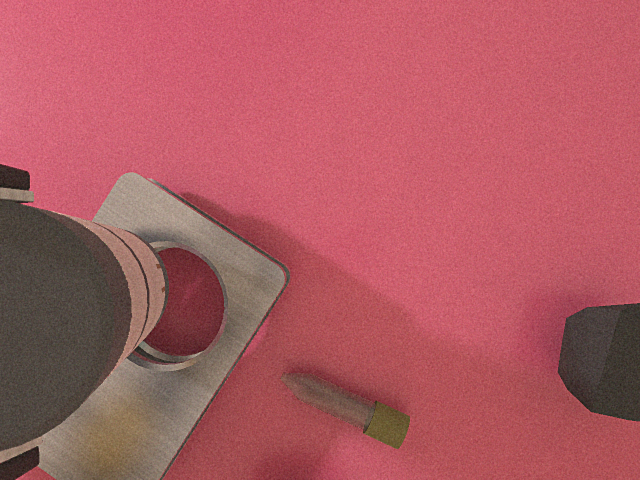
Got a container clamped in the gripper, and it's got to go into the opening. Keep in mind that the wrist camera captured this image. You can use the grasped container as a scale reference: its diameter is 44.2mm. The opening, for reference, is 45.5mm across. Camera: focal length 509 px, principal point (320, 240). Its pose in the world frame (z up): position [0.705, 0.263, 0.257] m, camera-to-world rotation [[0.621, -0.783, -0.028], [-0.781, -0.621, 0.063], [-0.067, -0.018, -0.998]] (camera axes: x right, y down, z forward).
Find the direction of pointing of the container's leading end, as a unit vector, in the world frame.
[-0.16, 0.19, -0.97]
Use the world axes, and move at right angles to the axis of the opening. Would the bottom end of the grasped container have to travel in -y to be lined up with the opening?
yes
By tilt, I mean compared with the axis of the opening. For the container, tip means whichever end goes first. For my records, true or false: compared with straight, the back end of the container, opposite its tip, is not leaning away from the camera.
True
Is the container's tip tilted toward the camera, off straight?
No.
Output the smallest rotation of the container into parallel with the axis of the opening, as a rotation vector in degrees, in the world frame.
[-11, -9, 0]
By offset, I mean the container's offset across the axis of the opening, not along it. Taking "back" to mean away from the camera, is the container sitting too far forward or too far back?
too far back
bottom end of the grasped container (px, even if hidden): (105, 288)
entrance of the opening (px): (164, 306)
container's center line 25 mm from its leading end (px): (86, 294)
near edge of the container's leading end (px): (162, 275)
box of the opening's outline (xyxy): [106, 246, 222, 365]
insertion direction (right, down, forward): [0.07, 0.02, 1.00]
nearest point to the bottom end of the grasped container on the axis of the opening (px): (149, 310)
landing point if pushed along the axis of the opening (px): (123, 285)
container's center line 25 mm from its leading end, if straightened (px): (65, 295)
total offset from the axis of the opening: 17.8 mm
